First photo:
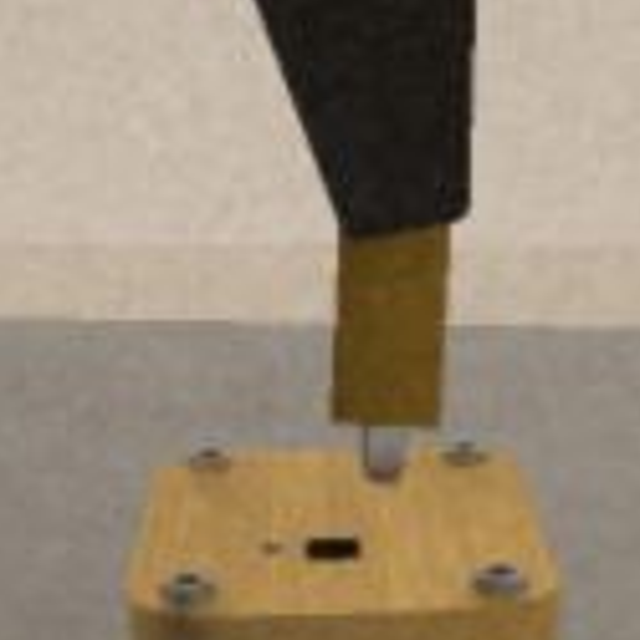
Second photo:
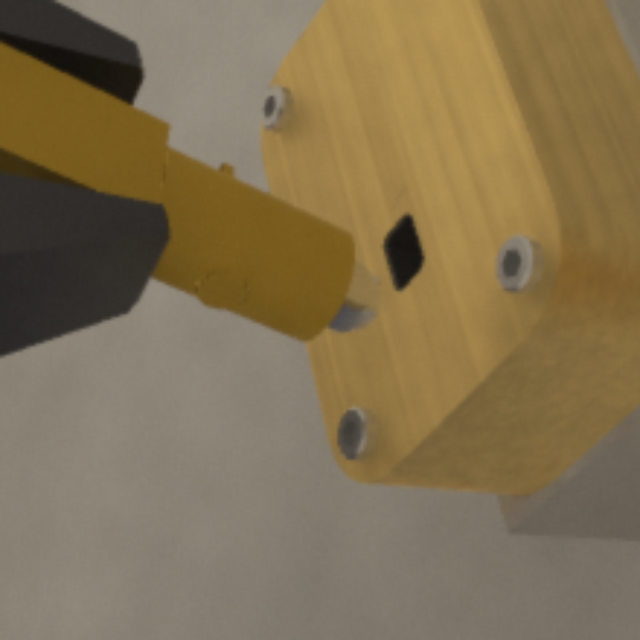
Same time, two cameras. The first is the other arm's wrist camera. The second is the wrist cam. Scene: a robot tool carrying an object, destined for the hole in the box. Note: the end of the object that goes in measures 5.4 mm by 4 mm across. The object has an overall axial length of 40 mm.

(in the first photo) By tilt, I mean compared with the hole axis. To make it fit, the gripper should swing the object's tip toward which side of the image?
Right

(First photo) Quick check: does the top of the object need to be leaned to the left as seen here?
Yes.

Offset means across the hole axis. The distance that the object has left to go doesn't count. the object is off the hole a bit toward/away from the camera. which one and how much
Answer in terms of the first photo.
toward, 10.8 mm

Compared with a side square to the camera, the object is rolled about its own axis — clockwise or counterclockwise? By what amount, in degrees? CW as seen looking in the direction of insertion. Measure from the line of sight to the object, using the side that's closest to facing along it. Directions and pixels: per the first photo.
Unclear from this view: somewhere between 27° clockwise and 11° counterclockwise. A closer look or another angle would help.

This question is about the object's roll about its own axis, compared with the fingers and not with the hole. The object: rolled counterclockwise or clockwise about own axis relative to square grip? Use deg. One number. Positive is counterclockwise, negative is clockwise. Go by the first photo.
0

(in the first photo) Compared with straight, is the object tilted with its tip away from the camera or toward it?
It's tilted with its tip toward the camera.

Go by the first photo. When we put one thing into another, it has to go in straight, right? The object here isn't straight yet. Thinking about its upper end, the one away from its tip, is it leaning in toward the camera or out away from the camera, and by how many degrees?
Out away from the camera, 14 degrees.

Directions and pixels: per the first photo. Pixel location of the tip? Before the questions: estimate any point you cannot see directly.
(382, 483)

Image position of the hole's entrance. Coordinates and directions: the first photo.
(332, 548)

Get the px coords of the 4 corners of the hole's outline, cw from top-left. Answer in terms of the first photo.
(307, 539), (357, 538), (358, 558), (307, 559)

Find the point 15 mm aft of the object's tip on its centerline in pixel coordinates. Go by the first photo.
(391, 303)

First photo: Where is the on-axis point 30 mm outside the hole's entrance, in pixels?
(323, 215)

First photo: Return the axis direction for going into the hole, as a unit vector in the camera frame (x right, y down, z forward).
[0.03, 0.92, 0.39]

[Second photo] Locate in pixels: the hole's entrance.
(403, 252)

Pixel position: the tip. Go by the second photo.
(370, 306)

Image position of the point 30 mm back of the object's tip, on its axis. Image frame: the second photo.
(42, 159)

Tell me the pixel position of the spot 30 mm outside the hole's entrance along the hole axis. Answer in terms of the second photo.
(103, 195)

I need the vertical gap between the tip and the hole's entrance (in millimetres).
9.2 mm

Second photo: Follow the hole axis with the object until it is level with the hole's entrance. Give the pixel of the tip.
(457, 320)

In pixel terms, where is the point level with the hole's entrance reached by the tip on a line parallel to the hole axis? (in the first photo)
(383, 586)

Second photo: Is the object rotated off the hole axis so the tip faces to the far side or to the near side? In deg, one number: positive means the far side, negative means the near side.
-6

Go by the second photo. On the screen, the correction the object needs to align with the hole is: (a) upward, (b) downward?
(a) upward

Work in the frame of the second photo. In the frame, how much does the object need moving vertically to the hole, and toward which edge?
5.3 mm, toward the top edge
